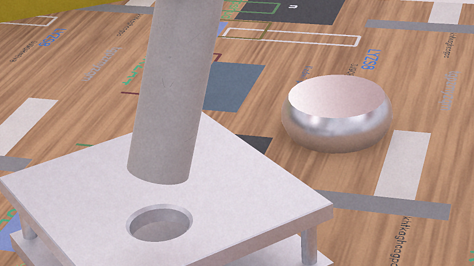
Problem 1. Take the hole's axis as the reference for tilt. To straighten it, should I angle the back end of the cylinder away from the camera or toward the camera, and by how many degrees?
Toward the camera, 7 degrees
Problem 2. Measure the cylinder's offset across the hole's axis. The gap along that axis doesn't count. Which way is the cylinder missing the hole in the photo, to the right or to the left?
It's missing it to the right.
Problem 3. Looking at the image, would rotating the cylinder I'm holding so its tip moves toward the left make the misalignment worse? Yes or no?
Yes
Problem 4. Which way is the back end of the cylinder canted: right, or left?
It's canted right.
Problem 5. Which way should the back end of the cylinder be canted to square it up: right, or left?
It should be canted left.
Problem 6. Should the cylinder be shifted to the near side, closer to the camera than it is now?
No
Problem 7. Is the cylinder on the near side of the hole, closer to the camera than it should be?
Yes
